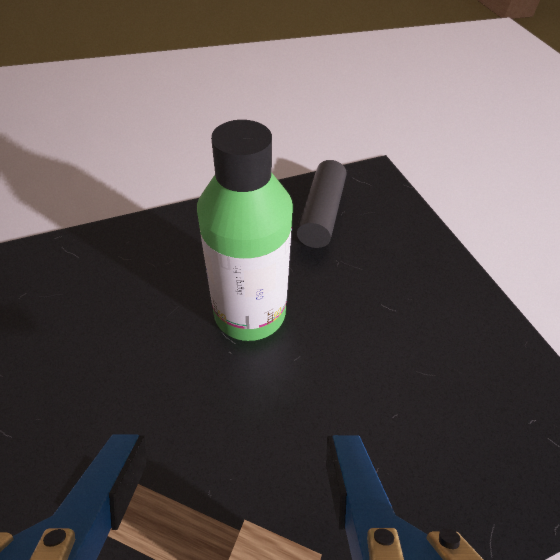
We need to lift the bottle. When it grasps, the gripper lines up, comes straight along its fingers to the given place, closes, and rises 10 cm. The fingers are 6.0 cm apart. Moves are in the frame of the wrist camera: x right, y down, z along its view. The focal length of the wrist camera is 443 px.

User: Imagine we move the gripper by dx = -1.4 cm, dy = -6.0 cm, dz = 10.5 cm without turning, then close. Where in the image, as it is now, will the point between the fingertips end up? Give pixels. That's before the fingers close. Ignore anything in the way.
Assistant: (230, 273)

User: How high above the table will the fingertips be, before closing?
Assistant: 6.4 cm

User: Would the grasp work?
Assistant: No

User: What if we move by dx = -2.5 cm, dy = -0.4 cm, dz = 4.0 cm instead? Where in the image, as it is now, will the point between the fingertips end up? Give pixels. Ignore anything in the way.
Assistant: (187, 404)

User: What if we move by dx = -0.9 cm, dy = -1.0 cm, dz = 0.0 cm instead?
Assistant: (209, 421)

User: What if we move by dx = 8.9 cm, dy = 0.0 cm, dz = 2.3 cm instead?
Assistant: (473, 427)

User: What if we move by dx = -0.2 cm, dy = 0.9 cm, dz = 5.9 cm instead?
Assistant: (243, 420)

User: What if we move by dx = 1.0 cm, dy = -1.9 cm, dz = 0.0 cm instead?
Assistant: (266, 393)

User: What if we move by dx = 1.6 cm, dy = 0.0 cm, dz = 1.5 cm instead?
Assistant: (284, 434)

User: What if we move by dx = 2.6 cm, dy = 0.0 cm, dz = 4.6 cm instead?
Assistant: (306, 410)
